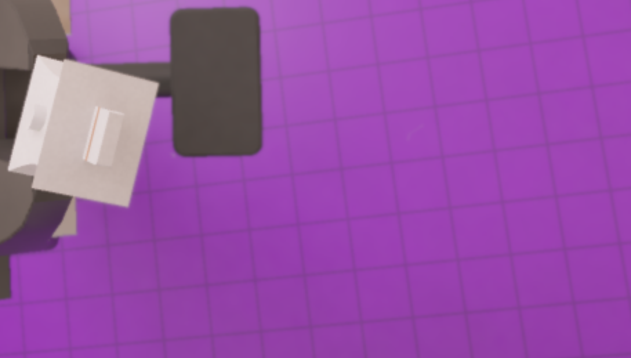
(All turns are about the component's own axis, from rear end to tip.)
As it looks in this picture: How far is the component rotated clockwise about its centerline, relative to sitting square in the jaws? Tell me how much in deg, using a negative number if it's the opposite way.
16

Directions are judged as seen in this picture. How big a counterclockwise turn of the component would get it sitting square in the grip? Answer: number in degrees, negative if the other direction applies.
16
